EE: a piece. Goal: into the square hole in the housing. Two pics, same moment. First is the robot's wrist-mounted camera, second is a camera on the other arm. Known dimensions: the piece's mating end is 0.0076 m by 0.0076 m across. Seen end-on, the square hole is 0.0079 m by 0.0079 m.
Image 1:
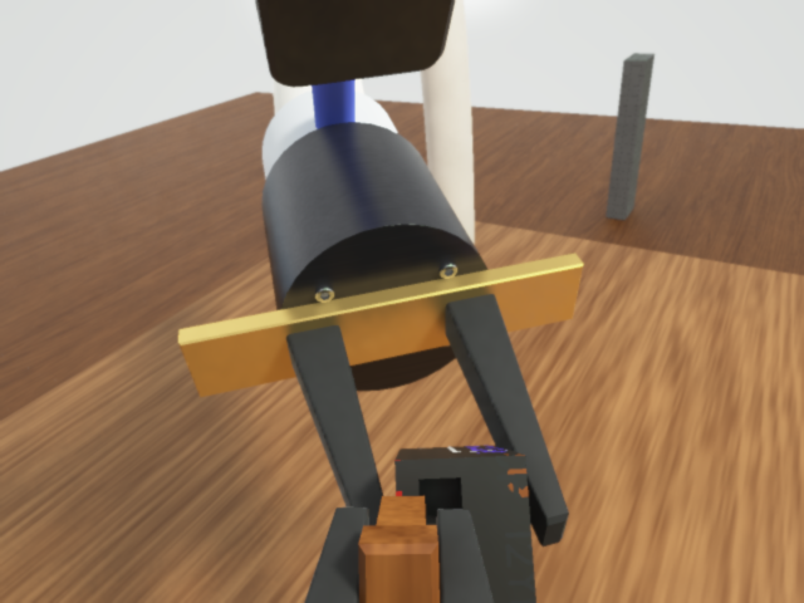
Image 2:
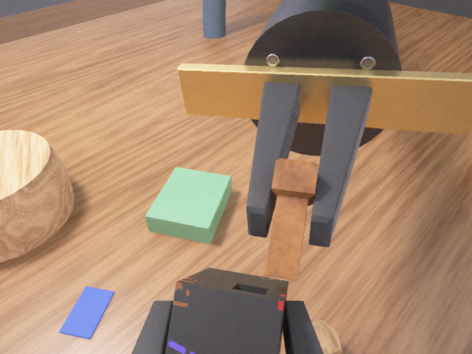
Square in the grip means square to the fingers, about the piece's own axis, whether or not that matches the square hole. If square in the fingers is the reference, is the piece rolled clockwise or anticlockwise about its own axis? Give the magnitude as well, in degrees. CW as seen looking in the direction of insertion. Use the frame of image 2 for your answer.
2° anticlockwise
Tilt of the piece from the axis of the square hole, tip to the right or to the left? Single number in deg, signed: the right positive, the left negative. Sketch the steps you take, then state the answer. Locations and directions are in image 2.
Tip at [281, 278]
20 mm back along its center line: [293, 198]
If it were straight, that would be at [291, 196]
The difference has a component of 2.0 px to the right
At about 4.01 px/mm, that's 2.0 / 4.01 = 0.5 mm
Its back end leans asin(0.5 / 20) = 1° that way, so its tip points to the left
Final answer: -1
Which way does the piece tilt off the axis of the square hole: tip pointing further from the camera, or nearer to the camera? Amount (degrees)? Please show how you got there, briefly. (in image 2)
If it were straight, the piece would be seen about 82° from end-on
It's seen about 91° from end-on
Its back end leans 91 - 82 = 9° further from the camera, so its tip points nearer to the camera
Final answer: 9° nearer
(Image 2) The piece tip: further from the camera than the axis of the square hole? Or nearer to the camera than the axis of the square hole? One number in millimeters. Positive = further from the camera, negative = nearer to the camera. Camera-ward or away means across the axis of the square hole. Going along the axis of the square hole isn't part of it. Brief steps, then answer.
Tip at [281, 278], square hole at [250, 288]
Gap along the axis ≈ 3.4 mm
Pushed straight in, it lands at [280, 292]
Its miss has a component of 1.4 px further from the camera
Scale that way ≈ 0.78 px/mm
Offset = 1.4 / 0.78 = 1.8 mm
Final answer: 1.8
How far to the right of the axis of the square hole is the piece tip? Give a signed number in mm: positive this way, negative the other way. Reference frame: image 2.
7.0
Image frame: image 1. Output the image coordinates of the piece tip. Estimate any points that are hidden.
[403, 517]
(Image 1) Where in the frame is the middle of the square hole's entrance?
[440, 500]
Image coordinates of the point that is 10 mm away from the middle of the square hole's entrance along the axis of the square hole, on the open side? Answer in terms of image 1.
[443, 508]
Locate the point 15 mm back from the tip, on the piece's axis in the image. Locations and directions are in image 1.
[401, 548]
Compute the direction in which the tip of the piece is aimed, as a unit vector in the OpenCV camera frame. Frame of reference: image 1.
[0.03, 0.04, 1.00]
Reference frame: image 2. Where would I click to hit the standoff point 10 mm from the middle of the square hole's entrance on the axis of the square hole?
[256, 246]
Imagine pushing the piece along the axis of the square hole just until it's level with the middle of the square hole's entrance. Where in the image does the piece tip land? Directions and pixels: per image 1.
[404, 514]
